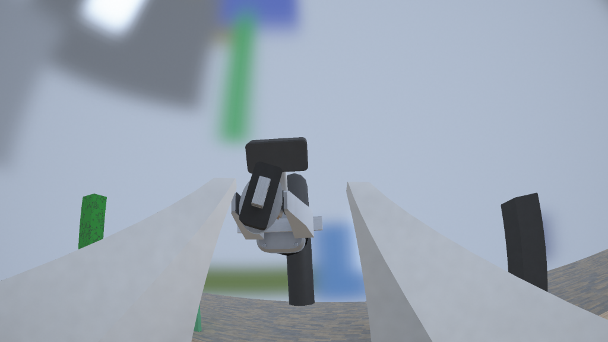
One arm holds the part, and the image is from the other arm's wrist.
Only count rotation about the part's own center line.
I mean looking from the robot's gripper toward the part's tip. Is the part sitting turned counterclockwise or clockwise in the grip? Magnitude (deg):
Counterclockwise, 17.0°
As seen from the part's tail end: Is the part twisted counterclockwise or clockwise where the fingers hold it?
Counterclockwise
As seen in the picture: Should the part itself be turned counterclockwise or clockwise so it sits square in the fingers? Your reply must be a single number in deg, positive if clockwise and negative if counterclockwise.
-17.0
